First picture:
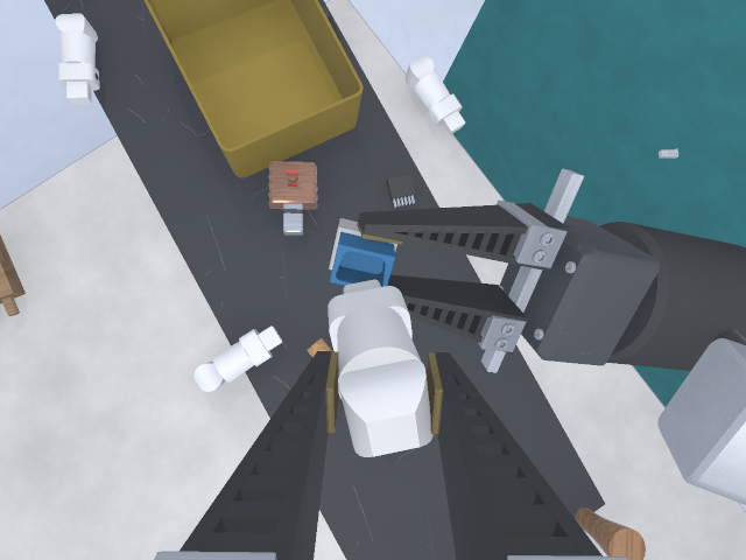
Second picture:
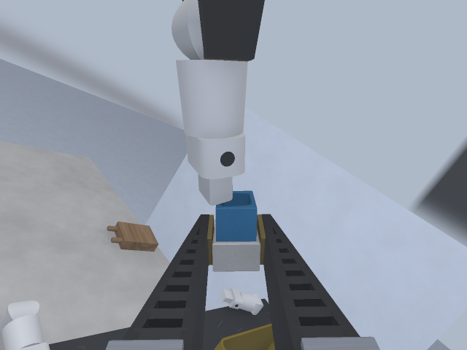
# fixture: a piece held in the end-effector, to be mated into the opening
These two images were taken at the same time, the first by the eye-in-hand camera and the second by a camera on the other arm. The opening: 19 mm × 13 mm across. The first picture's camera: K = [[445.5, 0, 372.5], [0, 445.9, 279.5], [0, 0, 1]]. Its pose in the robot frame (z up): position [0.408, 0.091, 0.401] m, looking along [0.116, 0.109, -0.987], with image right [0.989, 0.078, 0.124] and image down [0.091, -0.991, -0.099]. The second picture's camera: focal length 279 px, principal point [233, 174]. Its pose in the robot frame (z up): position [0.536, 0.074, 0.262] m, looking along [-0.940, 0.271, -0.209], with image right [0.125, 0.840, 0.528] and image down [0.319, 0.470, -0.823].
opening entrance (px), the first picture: [361, 270]
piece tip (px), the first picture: [362, 293]
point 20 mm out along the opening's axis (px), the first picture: [360, 293]
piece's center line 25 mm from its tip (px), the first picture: [370, 328]
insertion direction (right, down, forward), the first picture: [0.01, -0.43, 0.90]
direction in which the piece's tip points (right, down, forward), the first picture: [-0.12, -0.46, 0.88]
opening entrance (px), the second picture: [235, 198]
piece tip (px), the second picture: [215, 195]
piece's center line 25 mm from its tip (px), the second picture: [214, 139]
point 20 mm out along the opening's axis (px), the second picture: [235, 153]
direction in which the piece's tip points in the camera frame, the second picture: [0.00, 0.92, 0.38]
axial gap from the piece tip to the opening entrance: 2 mm
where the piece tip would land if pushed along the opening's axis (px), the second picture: [215, 200]
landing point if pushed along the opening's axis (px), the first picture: [363, 290]
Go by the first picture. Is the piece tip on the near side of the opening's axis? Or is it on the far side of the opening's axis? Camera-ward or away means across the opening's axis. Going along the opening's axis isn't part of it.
far side
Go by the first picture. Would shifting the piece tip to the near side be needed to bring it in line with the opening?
yes
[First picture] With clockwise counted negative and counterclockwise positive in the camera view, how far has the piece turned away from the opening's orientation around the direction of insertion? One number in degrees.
+22°
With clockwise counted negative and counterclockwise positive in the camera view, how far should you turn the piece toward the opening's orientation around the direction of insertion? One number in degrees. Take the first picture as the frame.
-22°
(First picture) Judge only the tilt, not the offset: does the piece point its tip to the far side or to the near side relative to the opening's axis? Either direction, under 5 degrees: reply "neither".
neither
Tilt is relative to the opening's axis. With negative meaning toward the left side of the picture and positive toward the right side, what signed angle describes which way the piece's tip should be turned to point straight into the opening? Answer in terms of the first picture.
+8°
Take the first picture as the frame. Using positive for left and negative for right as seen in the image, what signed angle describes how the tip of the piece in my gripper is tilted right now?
8°
